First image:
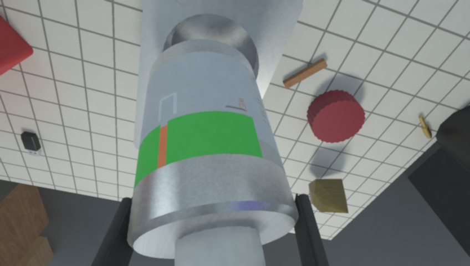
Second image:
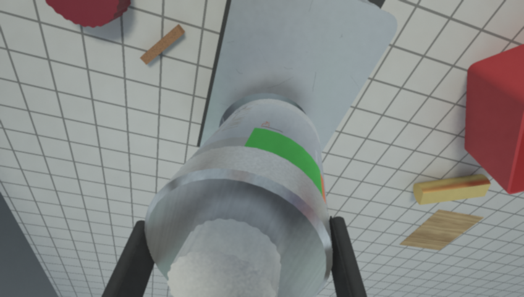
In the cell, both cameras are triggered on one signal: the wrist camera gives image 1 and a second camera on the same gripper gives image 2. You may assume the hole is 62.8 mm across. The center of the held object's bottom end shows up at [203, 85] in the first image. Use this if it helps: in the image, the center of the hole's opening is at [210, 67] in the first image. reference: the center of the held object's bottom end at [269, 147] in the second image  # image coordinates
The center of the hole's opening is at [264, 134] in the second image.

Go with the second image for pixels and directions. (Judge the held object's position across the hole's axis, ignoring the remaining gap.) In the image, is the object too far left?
No
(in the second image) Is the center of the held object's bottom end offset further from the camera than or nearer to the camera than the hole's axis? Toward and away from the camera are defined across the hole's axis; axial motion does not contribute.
Nearer
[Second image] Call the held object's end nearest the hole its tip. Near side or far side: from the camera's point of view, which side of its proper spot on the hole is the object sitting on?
Near side
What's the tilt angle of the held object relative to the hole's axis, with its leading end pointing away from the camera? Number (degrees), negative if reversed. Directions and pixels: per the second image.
15.8
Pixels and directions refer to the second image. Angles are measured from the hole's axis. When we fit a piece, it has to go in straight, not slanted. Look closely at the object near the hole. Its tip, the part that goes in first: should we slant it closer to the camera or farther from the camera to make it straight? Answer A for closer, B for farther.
A
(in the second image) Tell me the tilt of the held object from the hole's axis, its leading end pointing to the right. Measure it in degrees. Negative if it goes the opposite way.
9.0
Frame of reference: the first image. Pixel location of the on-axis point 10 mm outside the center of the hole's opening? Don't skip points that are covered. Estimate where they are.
[209, 73]
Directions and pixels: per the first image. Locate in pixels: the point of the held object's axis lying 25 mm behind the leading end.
[206, 116]
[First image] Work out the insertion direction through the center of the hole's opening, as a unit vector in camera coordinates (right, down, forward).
[0.02, -0.60, 0.80]
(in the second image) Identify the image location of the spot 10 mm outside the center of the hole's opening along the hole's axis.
[264, 143]
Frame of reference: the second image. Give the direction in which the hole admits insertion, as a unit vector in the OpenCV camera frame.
[-0.01, -0.64, 0.77]
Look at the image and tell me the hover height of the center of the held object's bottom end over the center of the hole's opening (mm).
18.6
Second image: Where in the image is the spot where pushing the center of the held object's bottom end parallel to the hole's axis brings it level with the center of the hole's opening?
[268, 129]
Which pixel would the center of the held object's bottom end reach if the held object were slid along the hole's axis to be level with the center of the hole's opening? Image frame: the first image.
[206, 73]
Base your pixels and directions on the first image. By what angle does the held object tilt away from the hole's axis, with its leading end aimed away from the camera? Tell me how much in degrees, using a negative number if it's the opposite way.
-11.4
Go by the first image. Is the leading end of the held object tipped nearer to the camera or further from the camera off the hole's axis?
Nearer
